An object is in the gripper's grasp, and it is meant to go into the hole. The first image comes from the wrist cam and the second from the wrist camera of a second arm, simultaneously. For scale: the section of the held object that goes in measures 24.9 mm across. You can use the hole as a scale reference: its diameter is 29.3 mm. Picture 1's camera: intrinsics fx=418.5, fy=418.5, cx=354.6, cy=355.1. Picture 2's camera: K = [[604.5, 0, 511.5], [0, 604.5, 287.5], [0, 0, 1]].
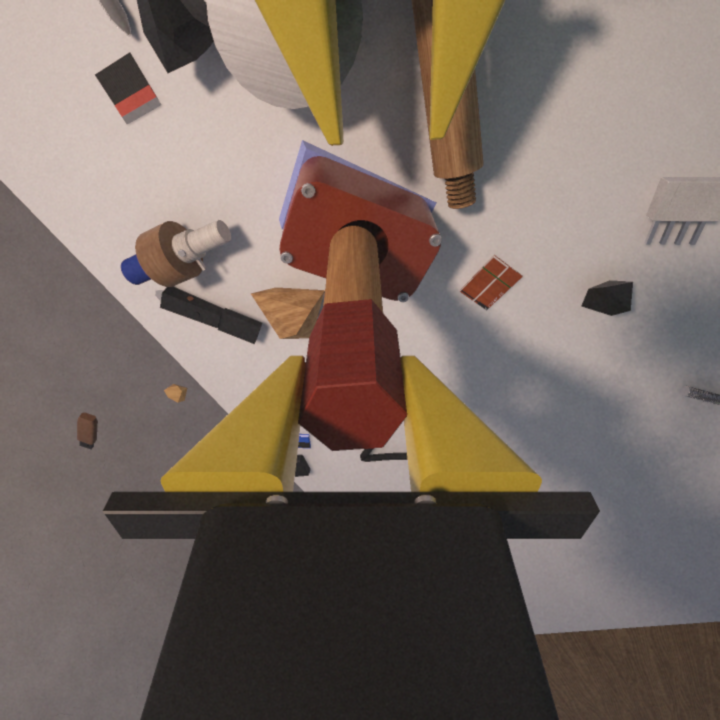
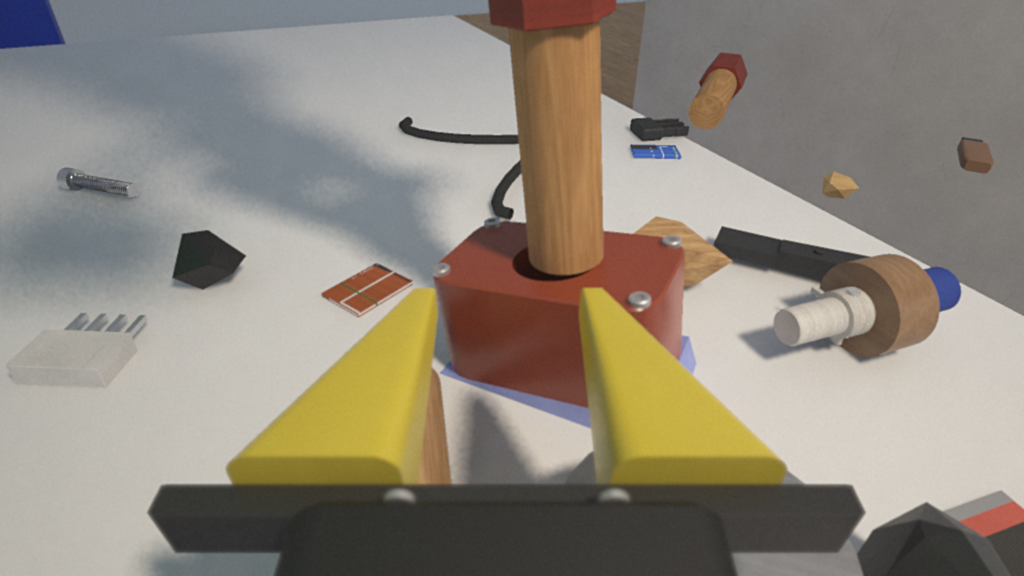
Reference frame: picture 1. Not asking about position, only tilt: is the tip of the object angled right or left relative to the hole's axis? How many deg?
right, 1°
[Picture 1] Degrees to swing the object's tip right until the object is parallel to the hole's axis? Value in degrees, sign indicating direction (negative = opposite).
-1
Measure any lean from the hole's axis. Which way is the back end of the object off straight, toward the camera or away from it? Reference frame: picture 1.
Toward the camera, by 2°.
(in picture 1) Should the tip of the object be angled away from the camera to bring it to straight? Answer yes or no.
no
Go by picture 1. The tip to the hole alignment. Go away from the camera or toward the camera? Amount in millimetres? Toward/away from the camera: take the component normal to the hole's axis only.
0 mm
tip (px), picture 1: (353, 249)
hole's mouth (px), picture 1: (360, 246)
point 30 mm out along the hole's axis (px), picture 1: (362, 276)
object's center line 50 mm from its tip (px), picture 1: (353, 300)
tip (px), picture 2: (566, 255)
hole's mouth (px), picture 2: (555, 259)
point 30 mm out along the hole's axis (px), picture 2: (547, 174)
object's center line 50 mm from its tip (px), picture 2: (558, 106)
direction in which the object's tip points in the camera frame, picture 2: [0.10, 0.84, 0.54]
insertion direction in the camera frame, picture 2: [0.12, 0.85, 0.51]
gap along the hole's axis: 1 mm
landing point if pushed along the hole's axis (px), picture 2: (566, 257)
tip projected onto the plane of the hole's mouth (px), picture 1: (353, 248)
